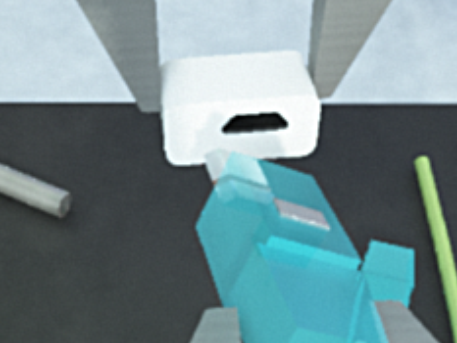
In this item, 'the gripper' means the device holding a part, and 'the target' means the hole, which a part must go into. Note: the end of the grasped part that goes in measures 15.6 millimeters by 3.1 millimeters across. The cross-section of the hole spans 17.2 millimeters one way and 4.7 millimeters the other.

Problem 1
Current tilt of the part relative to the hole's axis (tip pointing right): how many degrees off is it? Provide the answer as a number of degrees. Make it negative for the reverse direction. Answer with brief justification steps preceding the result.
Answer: Tip at (234, 158)
50 mm back along its center line: (291, 285)
If it were straight, that would be at (266, 309)
The difference has a component of 30.2 px right
At about 5.2 px/mm, that's 30.2 / 5.2 = 5.8 mm
Its back end leans asin(5.8 / 50) = 7° that way, so its tip points left
Final answer: -7

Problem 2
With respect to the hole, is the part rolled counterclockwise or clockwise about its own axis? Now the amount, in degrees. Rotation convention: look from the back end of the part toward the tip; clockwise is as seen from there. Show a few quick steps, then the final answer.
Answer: Across its tip, its midline runs from (231, 164) to (236, 153)
Matched to the hole, that would run from (234, 164) to (234, 153)
So it's rolled about 26° clockwise
Final answer: 26 degrees clockwise

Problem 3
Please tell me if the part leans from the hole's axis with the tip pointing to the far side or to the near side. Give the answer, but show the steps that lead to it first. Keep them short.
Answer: If it were straight, the part would be seen about 36° from end-on
It's seen about 31° from end-on
Its back end leans 36 - 31 = 5° to the near side, so its tip points to the far side
Final answer: far side

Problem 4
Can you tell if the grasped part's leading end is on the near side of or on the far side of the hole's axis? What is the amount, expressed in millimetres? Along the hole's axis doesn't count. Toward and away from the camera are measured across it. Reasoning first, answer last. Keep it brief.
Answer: Tip at (234, 158), hole at (255, 122)
Gap along the axis ≈ 25.0 mm
Pushed straight in, it lands at (221, 101)
Its miss has a component of 29.4 px to the near side
Scale that way ≈ 3.33 px/mm
Offset = 29.4 / 3.33 = 8.8 mm
Final answer: 8.8 mm to the near side
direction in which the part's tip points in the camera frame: [-0.19, -0.68, 0.71]
